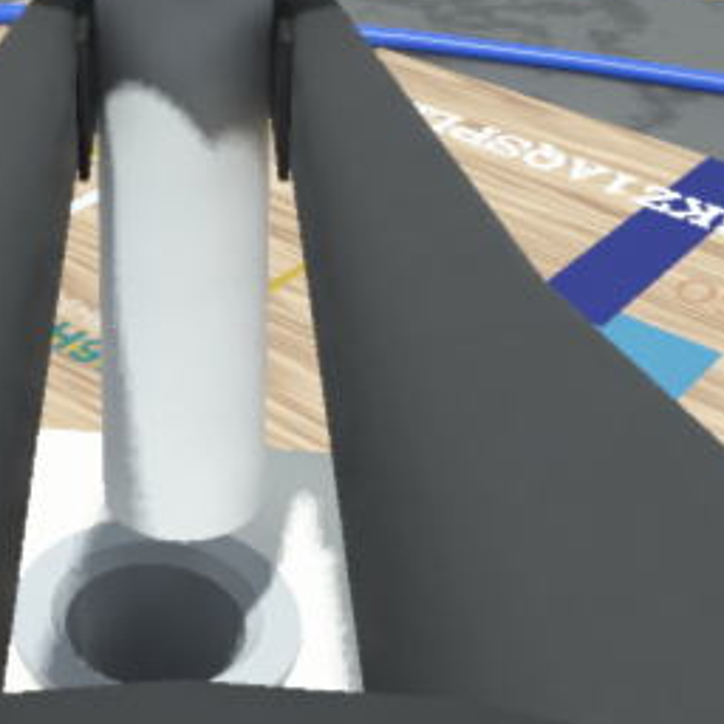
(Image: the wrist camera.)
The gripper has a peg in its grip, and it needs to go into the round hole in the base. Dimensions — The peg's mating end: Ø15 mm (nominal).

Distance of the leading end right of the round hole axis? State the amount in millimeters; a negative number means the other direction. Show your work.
Leading end at (183, 488), round hole at (157, 610)
Gap along the axis ≈ 12.7 mm
Pushed straight in, it lands at (174, 602)
Its miss has a component of 16.4 px right
Scale that way ≈ 10.58 px/mm
Offset = 16.4 / 10.58 = 1.6 mm
Answer: +1.6
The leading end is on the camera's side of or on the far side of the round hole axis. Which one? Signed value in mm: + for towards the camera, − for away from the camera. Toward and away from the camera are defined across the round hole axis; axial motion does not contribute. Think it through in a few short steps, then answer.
Leading end at (183, 488), round hole at (157, 610)
Gap along the axis ≈ 12.7 mm
Pushed straight in, it lands at (174, 602)
Its miss has a component of 9.5 px away from the camera
Scale that way ≈ 7.23 px/mm
Offset = 9.5 / 7.23 = 1.3 mm
Answer: -1.3
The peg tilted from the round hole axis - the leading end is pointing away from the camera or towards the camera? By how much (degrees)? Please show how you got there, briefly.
Leading end at (183, 488)
30 mm back along its center line: (183, 194)
If it were straight, that would be at (207, 196)
The difference has a component of 0.1 px away from the camera
At about 5.16 px/mm, that's 0.1 / 5.16 = 0.0 mm
Its tail end leans asin(0.0 / 30) = 0° that way
Answer: 0°
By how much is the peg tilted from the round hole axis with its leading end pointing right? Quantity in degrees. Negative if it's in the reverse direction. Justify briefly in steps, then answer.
Leading end at (183, 488)
30 mm back along its center line: (183, 194)
If it were straight, that would be at (207, 196)
The difference has a component of 24.1 px left
At about 11.43 px/mm, that's 24.1 / 11.43 = 2.1 mm
Its tail end leans asin(2.1 / 30) = 4° that way, so its leading end points right
Answer: +4
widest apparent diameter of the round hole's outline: 182 px
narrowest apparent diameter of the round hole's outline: 124 px
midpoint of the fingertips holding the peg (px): (183, 43)
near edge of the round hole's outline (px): (151, 676)
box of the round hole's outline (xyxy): [66, 551, 247, 676]
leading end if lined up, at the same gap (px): (166, 496)
